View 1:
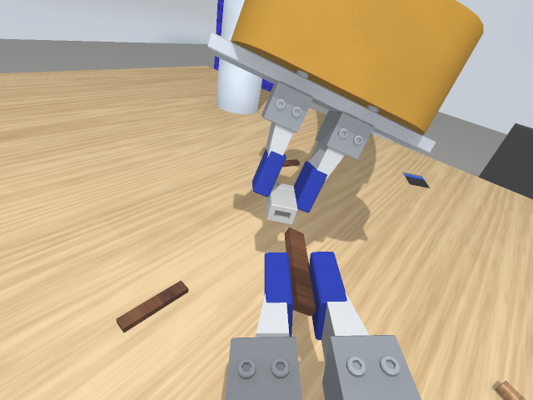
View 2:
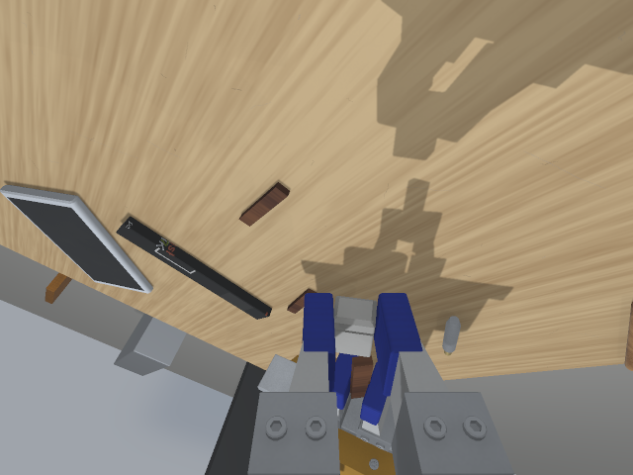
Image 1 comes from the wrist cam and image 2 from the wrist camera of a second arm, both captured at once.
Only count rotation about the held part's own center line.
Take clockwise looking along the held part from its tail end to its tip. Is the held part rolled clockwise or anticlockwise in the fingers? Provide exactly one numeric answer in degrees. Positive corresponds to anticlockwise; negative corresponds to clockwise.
-30

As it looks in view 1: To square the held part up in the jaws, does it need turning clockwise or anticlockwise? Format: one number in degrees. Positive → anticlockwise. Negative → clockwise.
30

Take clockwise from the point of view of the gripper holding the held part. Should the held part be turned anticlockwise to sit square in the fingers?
Yes

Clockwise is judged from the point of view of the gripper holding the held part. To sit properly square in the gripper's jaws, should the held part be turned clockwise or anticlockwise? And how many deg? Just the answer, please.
Anticlockwise, 30°

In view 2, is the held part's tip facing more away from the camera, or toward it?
Toward
